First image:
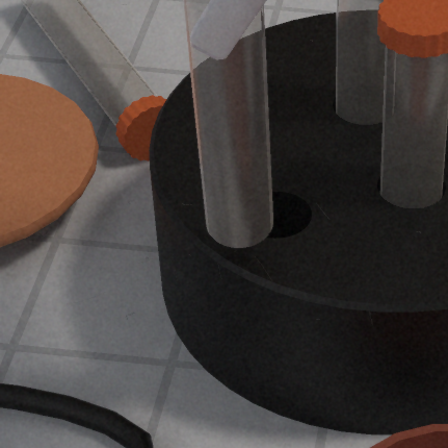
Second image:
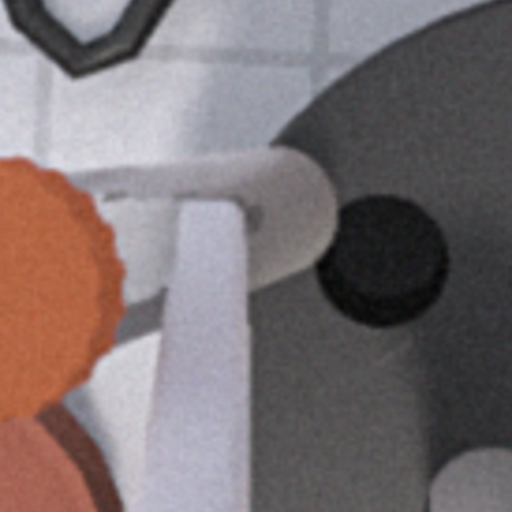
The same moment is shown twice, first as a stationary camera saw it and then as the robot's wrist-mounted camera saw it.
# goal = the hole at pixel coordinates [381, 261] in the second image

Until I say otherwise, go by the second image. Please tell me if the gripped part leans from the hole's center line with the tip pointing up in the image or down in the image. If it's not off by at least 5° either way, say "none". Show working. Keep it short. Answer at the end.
Tip at [276, 210]
50 mm back along its center line: [165, 240]
If it were straight, that would be at [240, 234]
The difference has a component of 6.2 px down in the image
At about 9.43 px/mm, that's 6.2 / 9.43 = 0.7 mm
Its tail end leans asin(0.7 / 50) = 1° that way, so its tip points up in the image
Answer: none

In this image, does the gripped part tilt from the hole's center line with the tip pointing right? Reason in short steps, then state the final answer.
Tip at [276, 210]
50 mm back along its center line: [165, 240]
If it were straight, that would be at [240, 234]
The difference has a component of 75.6 px left
At about 9.4 px/mm, that's 75.6 / 9.4 = 8.0 mm
Its tail end leans asin(8.0 / 50) = 9° that way, so its tip points right
Answer: yes

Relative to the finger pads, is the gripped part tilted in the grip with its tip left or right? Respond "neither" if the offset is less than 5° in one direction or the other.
right

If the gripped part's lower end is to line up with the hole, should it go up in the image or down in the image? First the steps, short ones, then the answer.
Tip at [276, 210], hole at [381, 261]
Gap along the axis ≈ 8.4 mm
Pushed straight in, it lands at [280, 207]
Its miss has a component of 53.7 px up in the image
Scale that way ≈ 7.22 px/mm
Offset = 53.7 / 7.22 = 7.4 mm
Answer: down

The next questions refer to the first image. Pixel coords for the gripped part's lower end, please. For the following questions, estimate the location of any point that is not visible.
[240, 224]

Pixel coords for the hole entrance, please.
[276, 214]

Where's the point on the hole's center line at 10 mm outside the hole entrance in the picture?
[275, 185]

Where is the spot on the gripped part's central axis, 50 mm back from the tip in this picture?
[229, 84]

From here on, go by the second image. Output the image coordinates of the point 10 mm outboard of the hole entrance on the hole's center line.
[380, 267]

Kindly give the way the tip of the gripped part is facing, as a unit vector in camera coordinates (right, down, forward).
[0.21, -0.04, 0.98]

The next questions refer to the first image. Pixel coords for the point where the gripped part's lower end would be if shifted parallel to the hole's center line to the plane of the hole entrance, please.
[241, 248]
